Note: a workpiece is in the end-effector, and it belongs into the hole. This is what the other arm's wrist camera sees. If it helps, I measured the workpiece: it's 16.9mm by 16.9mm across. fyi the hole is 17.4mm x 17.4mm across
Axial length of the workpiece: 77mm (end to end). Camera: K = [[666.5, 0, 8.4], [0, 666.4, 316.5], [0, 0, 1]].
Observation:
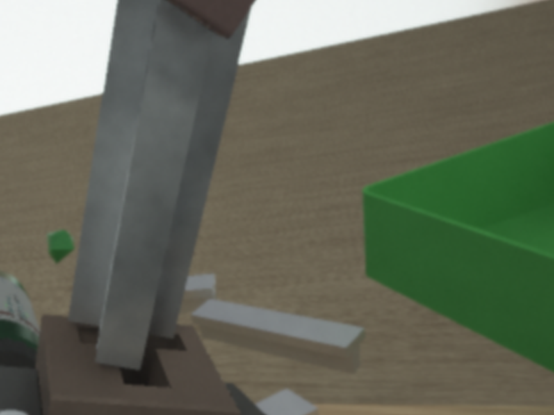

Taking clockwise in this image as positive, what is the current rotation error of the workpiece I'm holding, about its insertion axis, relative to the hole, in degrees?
+10.3°
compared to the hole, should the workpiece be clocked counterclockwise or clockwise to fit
counterclockwise
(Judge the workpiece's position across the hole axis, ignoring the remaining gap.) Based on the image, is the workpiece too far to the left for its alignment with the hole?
Yes
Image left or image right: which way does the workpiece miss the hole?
Image left
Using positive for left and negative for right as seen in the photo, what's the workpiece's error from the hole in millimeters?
+3.2 mm
